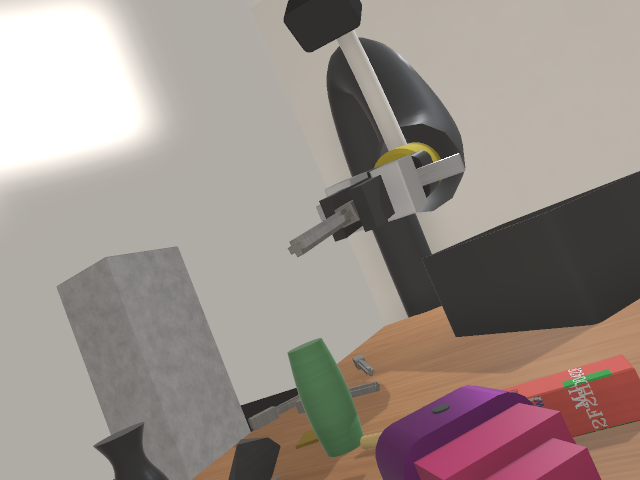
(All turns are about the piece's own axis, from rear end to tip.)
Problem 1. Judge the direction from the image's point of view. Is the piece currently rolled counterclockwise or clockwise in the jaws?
Counterclockwise
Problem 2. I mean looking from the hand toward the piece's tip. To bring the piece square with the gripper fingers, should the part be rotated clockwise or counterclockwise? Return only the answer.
Counterclockwise
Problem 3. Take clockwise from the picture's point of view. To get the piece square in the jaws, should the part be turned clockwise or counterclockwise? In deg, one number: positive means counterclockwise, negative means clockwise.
-6.6
